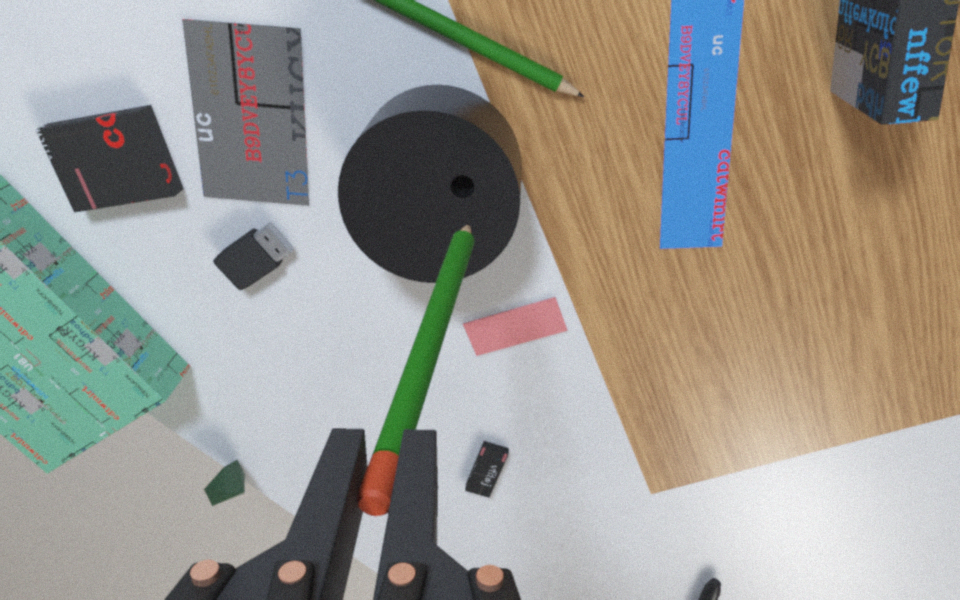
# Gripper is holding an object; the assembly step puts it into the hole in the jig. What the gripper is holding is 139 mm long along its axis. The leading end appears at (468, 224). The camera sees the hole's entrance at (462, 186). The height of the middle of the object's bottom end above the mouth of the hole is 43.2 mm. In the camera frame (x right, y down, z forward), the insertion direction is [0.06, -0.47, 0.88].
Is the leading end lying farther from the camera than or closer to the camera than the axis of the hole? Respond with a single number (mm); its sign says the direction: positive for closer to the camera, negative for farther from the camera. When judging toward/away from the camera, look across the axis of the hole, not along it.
2.3
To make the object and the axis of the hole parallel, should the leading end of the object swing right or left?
Left
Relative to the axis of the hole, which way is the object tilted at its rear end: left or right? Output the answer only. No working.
Left
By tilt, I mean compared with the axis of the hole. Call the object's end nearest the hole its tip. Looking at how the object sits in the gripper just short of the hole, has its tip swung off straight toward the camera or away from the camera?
Its tip has swung 4° toward the camera.
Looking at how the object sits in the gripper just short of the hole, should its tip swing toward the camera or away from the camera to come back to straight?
Its tip should swing 4° away from the camera.
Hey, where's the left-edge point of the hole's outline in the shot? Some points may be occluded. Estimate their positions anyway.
(450, 184)
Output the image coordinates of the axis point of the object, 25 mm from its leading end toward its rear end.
(457, 256)
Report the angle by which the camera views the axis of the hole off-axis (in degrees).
21
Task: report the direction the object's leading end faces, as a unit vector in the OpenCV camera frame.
[0.13, -0.51, 0.85]
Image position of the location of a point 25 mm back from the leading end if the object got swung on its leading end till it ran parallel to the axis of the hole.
(463, 253)
